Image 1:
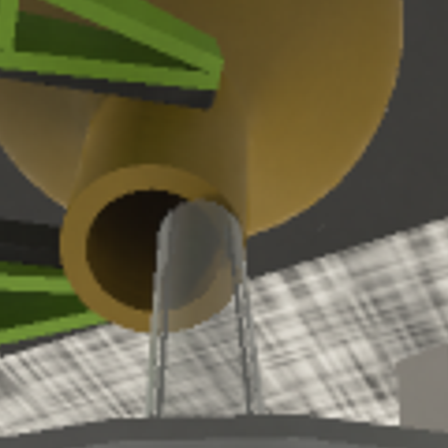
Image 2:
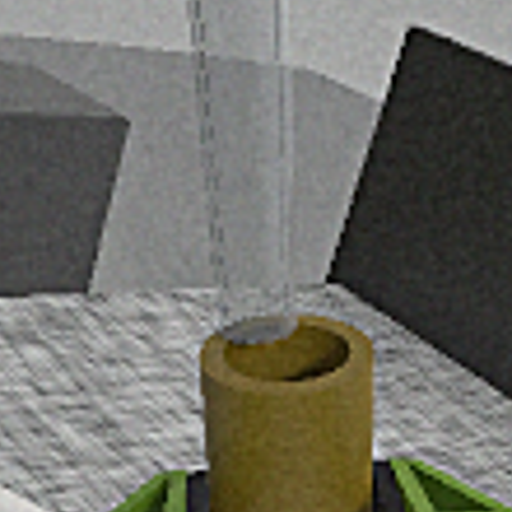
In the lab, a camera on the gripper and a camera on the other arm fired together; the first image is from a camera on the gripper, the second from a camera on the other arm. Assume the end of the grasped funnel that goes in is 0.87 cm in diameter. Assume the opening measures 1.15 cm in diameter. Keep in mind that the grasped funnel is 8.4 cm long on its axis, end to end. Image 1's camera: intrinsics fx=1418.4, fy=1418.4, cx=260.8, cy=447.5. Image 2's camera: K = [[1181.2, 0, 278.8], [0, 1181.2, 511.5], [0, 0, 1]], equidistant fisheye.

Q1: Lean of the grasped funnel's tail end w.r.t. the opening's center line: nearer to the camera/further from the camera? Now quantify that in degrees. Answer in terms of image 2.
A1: Further, 2°
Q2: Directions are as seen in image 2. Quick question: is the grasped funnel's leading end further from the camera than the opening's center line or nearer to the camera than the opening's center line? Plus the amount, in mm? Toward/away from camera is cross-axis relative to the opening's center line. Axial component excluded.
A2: Further, 3 mm
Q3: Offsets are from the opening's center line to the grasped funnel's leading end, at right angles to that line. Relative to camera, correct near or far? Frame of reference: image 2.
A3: Near
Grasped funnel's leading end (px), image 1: [200, 238]
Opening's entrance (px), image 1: [153, 252]
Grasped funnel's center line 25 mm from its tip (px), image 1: [204, 398]
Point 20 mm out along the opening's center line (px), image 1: [136, 376]
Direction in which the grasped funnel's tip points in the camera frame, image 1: [-0.05, -0.56, 0.83]
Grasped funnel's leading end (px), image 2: [257, 327]
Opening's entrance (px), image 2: [286, 351]
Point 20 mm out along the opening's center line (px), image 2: [280, 136]
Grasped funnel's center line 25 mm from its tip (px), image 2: [241, 58]
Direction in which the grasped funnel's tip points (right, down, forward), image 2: [0.04, 0.84, 0.54]
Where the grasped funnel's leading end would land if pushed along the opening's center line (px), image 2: [257, 335]
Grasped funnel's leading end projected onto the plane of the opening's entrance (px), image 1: [200, 234]
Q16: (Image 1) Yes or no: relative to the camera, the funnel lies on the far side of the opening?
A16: No
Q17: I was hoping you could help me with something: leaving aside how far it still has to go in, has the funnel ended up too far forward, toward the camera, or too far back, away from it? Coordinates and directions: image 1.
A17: forward
